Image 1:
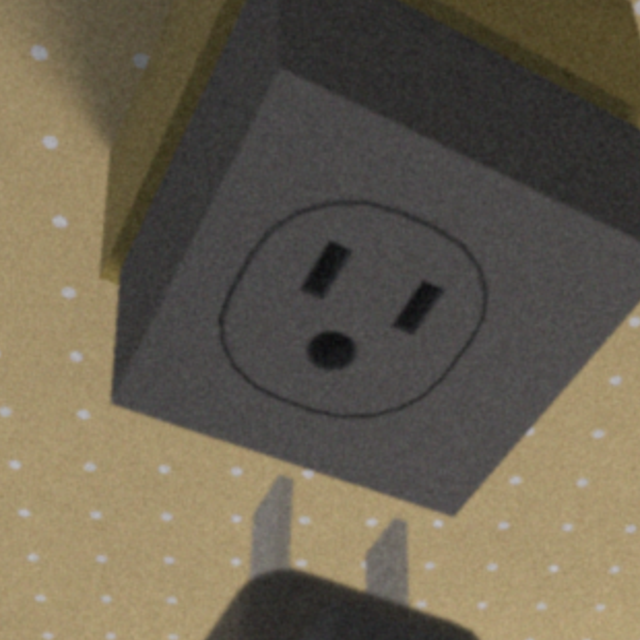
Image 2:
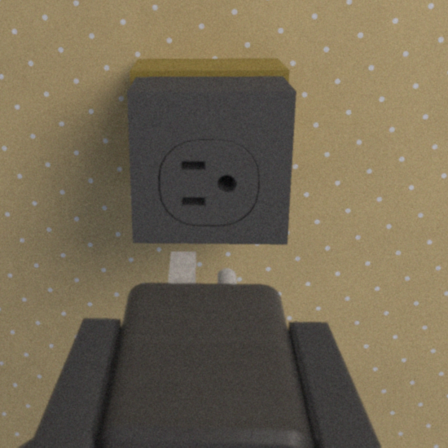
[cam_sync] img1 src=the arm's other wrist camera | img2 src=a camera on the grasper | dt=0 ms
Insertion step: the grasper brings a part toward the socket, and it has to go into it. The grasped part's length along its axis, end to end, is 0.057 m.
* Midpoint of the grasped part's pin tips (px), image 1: (309, 545)
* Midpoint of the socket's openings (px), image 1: (353, 318)
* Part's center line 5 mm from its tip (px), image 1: (307, 581)
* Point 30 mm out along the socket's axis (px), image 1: (365, 501)
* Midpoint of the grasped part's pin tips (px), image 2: (203, 274)
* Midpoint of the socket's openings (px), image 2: (208, 184)
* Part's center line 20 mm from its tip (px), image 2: (203, 328)
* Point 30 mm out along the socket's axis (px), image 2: (211, 225)
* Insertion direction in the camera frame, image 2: [0.04, -0.29, 0.96]
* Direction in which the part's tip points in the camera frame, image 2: [0.05, -0.35, 0.93]
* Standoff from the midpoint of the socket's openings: 41.0 mm
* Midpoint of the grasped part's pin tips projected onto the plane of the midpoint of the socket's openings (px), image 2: (201, 207)
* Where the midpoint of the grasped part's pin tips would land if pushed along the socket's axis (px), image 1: (299, 281)
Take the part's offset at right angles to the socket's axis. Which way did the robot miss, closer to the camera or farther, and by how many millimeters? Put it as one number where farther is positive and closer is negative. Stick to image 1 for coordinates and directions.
-6.0 mm
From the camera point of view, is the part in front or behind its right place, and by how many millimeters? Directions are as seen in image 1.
In front, 6.0 mm
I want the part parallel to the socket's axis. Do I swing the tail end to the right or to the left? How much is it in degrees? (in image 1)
3° right
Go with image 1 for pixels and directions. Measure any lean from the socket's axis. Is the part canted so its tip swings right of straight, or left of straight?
Right
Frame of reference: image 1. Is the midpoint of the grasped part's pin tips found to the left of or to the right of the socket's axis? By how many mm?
6.3 mm left
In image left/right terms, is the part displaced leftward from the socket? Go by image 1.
Yes
